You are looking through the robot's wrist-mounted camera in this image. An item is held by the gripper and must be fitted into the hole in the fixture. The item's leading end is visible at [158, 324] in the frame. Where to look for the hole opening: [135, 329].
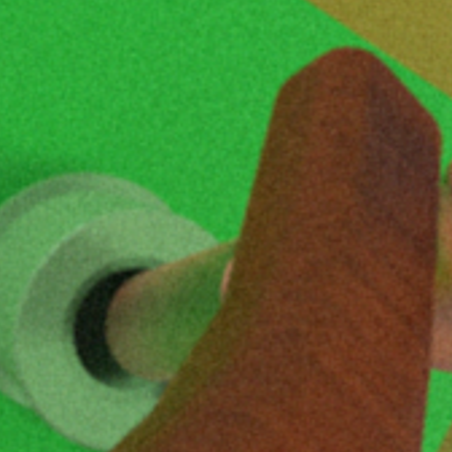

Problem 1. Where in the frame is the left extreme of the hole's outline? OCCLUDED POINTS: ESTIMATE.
[74, 333]
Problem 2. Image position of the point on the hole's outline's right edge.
[194, 326]
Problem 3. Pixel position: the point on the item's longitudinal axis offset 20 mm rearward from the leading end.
[201, 316]
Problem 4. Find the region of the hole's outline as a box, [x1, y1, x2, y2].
[74, 268, 193, 391]
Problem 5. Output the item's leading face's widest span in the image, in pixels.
89 px
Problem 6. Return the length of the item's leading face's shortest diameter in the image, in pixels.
83 px
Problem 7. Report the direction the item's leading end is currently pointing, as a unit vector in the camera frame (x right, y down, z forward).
[-0.35, 0.30, 0.89]
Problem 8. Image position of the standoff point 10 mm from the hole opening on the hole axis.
[157, 345]
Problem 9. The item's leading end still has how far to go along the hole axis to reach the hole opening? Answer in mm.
Can't tell exactly from nearly end-on: roughly 1 to 18 mm. A look from the side would settle it.
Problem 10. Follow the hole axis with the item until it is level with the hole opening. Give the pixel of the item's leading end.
[148, 318]
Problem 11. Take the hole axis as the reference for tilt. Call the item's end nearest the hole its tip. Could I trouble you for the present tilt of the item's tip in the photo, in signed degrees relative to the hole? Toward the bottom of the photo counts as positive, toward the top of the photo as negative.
+10.2°
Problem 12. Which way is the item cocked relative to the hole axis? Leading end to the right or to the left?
Right
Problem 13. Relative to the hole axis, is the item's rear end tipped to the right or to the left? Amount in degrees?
Left, 2.0 deg
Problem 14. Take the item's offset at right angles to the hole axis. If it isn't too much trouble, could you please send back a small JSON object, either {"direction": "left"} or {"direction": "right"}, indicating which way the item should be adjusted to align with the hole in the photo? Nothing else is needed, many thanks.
{"direction": "left"}
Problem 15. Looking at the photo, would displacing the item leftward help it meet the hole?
Yes
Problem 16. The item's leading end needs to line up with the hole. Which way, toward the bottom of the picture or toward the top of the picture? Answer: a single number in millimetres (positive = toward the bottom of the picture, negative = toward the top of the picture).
1
